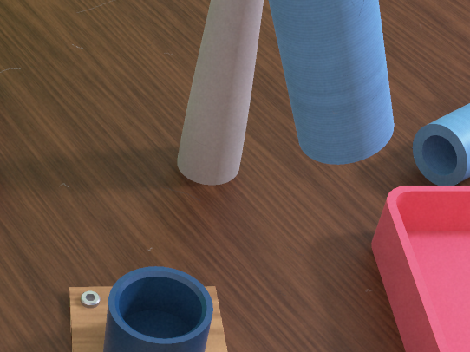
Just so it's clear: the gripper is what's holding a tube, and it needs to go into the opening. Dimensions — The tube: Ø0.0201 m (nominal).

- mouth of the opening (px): [160, 303]
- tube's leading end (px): [345, 131]
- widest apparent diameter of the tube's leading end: 97 px
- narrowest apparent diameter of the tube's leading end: 62 px
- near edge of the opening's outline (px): [152, 334]
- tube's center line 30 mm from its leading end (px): [326, 18]
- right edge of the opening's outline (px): [201, 312]
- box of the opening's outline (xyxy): [118, 273, 202, 335]
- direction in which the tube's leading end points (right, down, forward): [0.32, 0.62, 0.71]
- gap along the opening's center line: 49 mm
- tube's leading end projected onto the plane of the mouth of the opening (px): [300, 286]
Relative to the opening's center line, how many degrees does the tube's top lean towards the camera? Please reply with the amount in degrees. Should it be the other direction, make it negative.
7
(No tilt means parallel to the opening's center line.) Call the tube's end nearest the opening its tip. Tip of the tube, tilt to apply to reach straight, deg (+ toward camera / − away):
7°
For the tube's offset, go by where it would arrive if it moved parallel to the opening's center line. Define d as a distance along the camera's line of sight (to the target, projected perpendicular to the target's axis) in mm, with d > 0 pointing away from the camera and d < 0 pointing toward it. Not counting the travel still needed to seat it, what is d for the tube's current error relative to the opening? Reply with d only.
16
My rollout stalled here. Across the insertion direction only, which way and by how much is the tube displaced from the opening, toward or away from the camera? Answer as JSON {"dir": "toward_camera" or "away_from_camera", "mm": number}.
{"dir": "away_from_camera", "mm": 16}
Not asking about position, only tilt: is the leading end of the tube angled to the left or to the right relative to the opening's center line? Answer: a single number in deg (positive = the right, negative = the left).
19
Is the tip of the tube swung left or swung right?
It's swung right.
